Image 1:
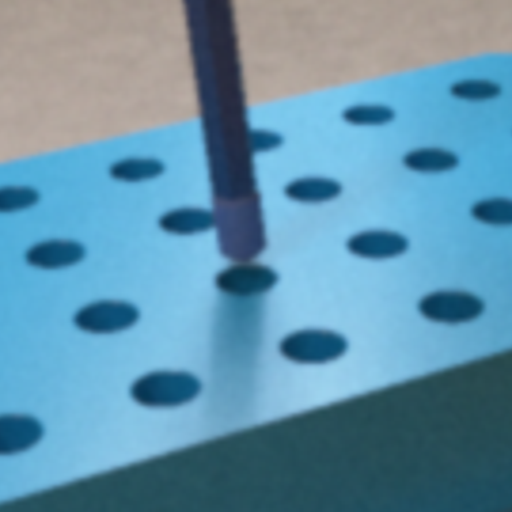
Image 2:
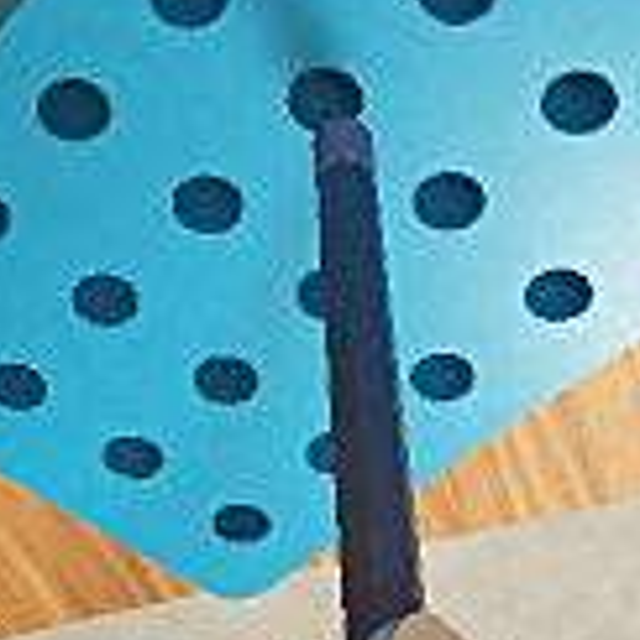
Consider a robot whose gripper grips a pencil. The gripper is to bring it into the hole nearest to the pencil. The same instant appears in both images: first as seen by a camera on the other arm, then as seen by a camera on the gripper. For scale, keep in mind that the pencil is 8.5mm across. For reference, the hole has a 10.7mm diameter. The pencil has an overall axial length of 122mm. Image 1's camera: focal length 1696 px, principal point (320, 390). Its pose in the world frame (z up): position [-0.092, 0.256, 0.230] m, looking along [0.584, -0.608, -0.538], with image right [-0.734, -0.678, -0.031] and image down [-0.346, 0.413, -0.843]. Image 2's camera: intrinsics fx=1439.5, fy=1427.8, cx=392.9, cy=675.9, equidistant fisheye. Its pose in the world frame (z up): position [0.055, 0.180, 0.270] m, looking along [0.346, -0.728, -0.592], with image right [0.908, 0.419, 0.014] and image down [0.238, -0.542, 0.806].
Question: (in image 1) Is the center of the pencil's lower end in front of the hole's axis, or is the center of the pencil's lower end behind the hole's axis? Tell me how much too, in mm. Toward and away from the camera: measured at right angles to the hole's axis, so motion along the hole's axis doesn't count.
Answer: 6 mm behind

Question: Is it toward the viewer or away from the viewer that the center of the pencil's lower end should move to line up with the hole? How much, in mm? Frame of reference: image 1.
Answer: 6 mm toward

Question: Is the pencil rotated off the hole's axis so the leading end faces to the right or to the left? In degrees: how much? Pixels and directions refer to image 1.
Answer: 4° right

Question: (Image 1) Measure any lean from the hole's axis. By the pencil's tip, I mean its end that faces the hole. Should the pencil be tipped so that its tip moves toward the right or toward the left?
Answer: Its tip should move toward the left.

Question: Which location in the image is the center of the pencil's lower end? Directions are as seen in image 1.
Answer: (243, 252)

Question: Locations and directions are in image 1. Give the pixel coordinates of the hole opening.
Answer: (246, 278)

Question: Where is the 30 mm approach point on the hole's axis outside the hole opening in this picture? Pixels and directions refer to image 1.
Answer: (236, 115)

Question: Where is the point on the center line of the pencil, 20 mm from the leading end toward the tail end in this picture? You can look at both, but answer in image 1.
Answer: (228, 147)

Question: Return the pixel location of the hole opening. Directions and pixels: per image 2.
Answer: (324, 101)

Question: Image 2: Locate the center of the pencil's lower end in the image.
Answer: (342, 139)

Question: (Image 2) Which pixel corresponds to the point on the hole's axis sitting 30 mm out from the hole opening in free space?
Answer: (319, 220)

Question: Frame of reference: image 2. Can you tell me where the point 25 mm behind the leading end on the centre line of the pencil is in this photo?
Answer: (351, 234)

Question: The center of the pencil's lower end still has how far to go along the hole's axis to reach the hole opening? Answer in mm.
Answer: 2 mm

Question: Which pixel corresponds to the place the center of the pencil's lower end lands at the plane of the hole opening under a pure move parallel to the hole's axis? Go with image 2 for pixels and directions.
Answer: (343, 133)

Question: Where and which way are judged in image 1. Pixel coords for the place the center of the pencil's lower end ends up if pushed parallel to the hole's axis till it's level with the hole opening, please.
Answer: (244, 262)
